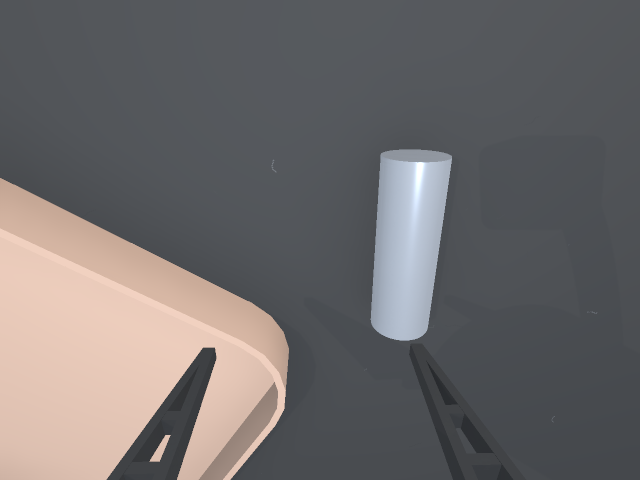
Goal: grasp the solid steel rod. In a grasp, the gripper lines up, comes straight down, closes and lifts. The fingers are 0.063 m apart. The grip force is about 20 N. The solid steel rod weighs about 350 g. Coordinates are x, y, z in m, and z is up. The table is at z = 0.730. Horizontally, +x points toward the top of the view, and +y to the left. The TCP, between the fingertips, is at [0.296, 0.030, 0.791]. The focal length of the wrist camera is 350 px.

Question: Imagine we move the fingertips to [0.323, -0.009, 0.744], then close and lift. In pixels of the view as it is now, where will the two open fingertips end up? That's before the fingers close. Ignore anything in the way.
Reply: [331, 220] and [480, 219]

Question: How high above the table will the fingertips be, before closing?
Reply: 0.014 m

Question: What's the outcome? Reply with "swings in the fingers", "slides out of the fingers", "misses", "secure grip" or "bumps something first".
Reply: secure grip

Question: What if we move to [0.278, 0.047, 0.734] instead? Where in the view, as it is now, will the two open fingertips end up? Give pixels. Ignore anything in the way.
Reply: [215, 299] and [343, 297]

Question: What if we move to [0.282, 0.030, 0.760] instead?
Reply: [238, 325] and [387, 323]
